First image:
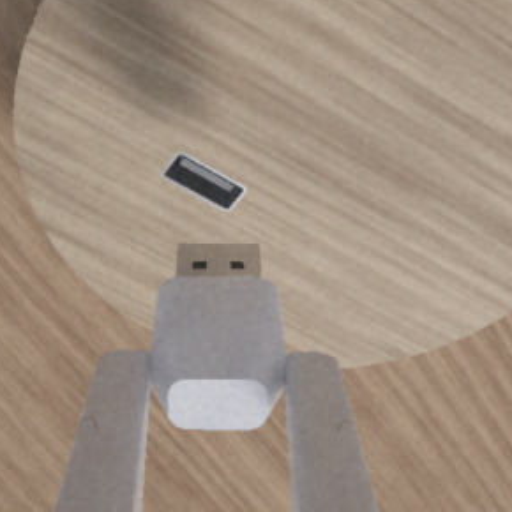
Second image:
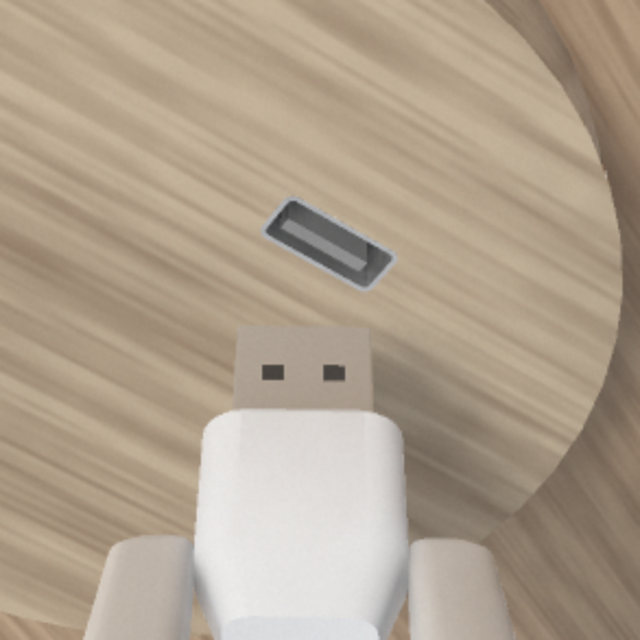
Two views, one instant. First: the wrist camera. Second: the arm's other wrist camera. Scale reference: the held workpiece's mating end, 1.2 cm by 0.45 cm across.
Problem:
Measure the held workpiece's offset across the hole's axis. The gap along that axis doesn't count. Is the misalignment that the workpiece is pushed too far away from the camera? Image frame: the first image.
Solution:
Yes
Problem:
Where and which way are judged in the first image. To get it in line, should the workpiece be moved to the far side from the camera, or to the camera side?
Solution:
To the camera side, 1 mm.
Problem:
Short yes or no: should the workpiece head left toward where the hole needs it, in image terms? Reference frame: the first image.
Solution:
Yes
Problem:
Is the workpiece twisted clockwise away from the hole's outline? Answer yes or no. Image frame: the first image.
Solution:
No
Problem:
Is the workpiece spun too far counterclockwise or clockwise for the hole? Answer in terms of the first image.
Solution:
Counterclockwise
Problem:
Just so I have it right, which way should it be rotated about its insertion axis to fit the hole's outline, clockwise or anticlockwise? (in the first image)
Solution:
Clockwise
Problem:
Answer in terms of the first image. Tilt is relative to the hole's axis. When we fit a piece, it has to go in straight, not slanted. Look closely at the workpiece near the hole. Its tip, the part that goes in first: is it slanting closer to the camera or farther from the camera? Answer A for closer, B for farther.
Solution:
B
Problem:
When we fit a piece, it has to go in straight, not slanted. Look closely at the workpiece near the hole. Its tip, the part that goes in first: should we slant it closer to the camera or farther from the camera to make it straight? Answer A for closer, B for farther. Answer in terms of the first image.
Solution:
A
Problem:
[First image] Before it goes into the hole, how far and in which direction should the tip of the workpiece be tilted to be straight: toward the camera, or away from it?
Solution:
6° toward the camera
